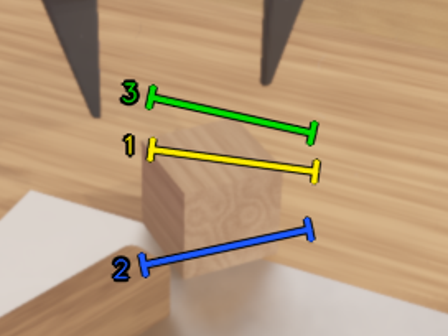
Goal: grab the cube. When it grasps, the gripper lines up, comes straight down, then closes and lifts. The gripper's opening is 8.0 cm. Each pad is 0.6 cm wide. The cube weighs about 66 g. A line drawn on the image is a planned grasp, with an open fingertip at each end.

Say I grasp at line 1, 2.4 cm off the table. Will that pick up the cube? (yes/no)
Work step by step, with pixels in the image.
Open fingertips: [151, 149] and [315, 171]
Way in: clear.
The fingers overlap it by 2.4 cm from their tips.
They meet a corner or a slope.
That's too steep for friction to hold.
Answer: no
